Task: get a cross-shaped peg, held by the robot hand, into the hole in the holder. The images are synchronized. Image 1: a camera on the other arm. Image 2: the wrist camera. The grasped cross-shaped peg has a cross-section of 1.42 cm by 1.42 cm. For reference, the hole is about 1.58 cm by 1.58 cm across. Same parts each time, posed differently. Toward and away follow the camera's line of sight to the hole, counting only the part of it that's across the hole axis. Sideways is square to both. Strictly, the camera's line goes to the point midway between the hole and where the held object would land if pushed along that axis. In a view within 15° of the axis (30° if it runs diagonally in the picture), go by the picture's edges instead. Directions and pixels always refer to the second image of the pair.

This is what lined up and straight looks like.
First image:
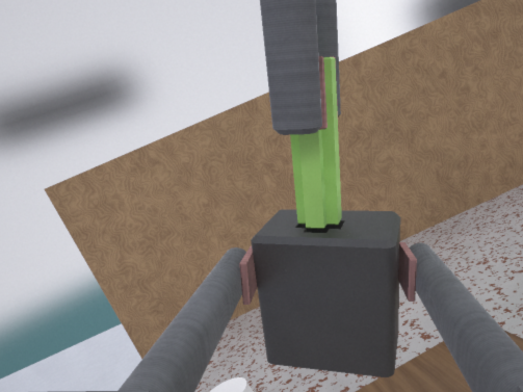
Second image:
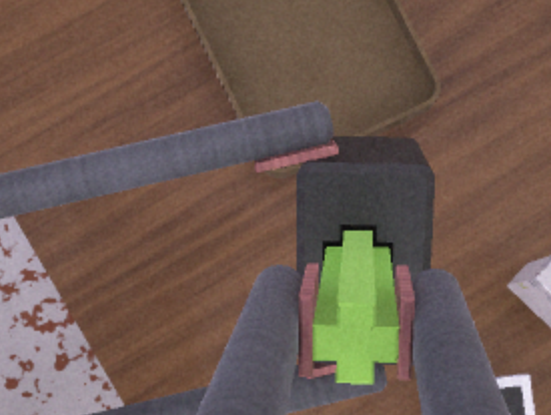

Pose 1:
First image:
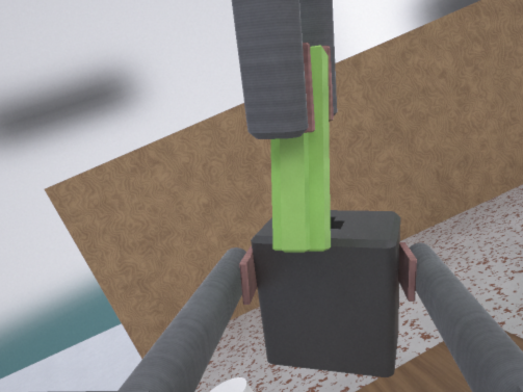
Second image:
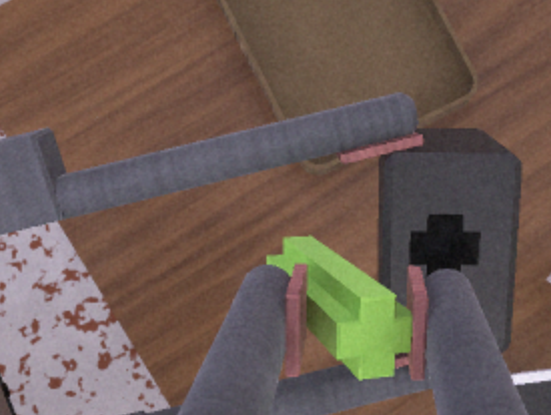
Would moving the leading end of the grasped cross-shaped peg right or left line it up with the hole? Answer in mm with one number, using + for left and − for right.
-33.7

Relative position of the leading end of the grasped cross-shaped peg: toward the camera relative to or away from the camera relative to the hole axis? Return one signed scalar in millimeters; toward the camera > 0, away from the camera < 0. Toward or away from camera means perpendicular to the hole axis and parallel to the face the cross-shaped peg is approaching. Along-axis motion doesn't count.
-1.5

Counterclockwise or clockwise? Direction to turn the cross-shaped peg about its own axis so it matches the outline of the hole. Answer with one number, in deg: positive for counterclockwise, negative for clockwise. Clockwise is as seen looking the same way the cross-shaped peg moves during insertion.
0.8

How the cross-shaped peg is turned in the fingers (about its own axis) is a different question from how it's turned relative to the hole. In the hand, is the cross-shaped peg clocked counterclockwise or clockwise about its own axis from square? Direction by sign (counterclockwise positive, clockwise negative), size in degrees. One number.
0.5
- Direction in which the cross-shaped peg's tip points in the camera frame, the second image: [-0.30, -0.23, 0.93]

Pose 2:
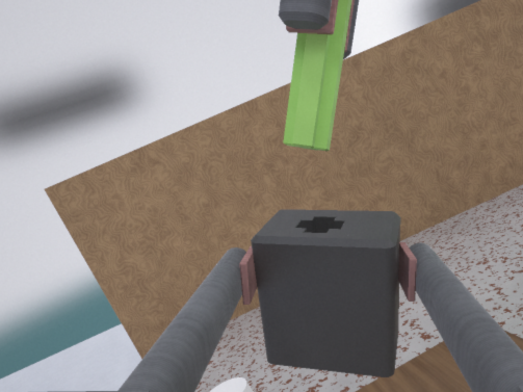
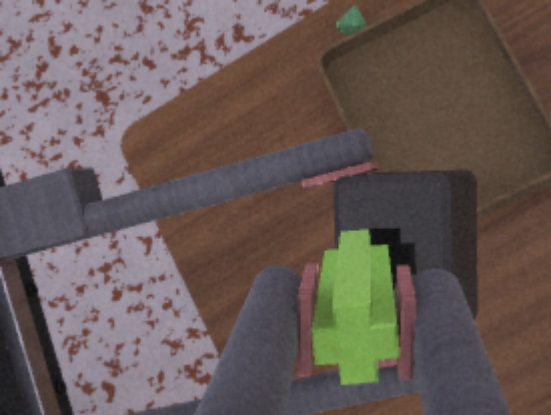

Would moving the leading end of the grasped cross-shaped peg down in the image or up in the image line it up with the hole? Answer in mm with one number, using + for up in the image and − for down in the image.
-2.7

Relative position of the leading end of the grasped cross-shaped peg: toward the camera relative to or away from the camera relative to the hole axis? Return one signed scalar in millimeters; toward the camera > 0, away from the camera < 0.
1.4

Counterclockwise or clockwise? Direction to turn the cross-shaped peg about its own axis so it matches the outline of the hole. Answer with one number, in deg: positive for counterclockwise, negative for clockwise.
-2.7

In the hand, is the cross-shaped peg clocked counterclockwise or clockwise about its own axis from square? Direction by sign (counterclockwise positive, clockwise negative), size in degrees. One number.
6.9
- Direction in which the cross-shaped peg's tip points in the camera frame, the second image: [0.04, -0.28, 0.96]

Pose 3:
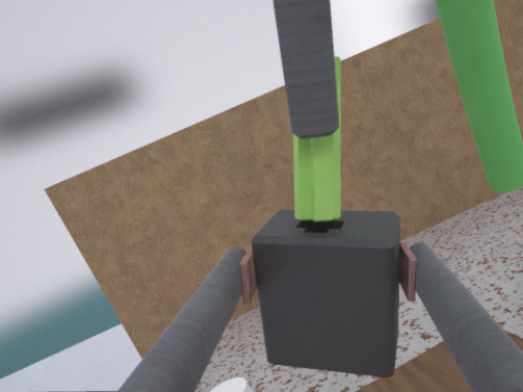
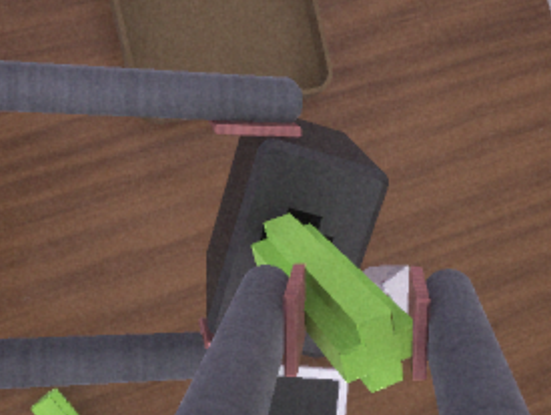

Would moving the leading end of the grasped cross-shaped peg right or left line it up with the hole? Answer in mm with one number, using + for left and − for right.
-2.6

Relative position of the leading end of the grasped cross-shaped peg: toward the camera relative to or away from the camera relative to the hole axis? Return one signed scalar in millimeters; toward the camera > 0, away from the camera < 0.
1.8

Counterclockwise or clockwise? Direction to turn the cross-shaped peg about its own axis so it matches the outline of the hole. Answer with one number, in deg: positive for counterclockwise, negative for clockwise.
-31.4

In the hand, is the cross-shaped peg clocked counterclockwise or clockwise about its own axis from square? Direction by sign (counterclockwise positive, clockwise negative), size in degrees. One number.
12.6
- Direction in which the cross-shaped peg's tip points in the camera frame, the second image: [-0.37, -0.37, 0.85]
